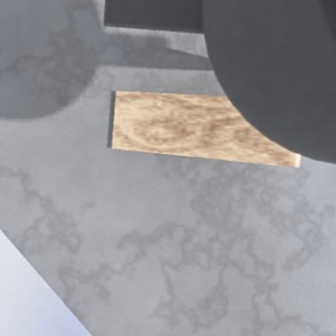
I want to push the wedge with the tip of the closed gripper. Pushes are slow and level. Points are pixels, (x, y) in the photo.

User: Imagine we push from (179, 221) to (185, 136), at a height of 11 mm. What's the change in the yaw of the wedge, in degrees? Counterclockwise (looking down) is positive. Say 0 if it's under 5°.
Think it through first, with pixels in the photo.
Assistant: In the photo, it goes mostly up.
The center of mass is at (221, 128).
The push's line passes left of the center of mass.
Pushing up, left of the center of mass, turns it clockwise.
Answer: -16
